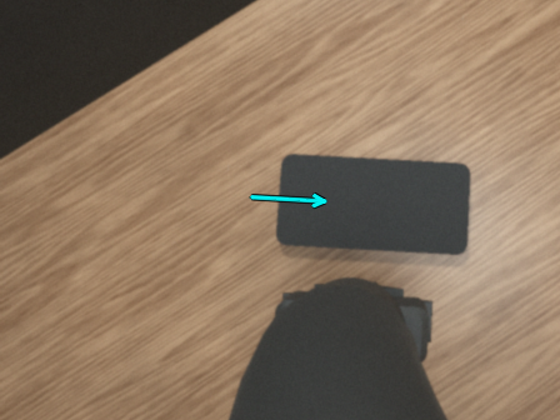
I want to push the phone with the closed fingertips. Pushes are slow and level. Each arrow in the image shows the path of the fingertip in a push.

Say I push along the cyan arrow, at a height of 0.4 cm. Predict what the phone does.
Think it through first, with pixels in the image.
The push goes from (252, 197) to (324, 201).
In the image, it goes mostly right.
The center of mass is at (374, 203).
The push's line passes through the center of mass.
Pushing right, through the center of mass, slides it with almost no turn.
Answer: It slides along with almost no turn.
